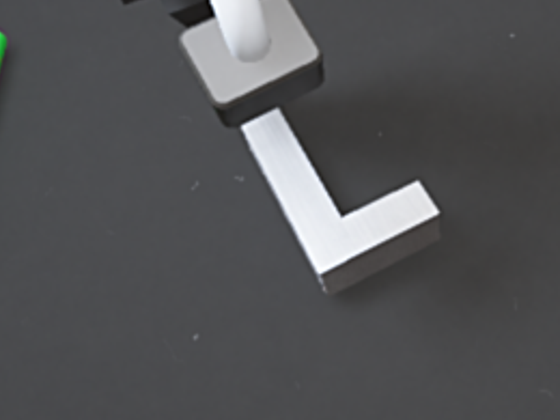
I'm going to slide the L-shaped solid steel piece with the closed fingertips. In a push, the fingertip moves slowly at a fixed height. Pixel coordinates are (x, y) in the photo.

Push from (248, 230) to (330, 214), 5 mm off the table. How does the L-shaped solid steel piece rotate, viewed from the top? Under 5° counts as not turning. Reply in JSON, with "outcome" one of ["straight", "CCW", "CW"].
{"outcome": "straight"}
